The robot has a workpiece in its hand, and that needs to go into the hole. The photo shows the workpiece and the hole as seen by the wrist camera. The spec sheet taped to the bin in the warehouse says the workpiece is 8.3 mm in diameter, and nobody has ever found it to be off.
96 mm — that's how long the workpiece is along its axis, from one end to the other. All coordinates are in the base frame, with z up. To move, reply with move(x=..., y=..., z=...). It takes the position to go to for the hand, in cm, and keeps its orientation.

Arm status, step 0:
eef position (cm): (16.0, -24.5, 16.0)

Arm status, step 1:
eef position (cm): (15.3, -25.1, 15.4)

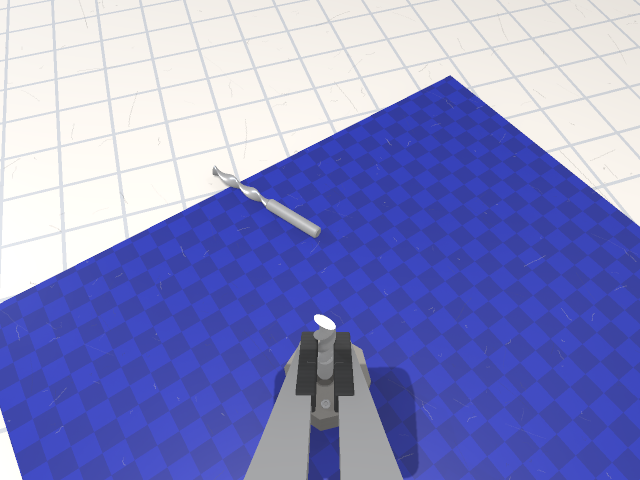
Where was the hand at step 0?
(16.0, -24.5, 16.0)

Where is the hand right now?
(15.3, -25.1, 15.4)
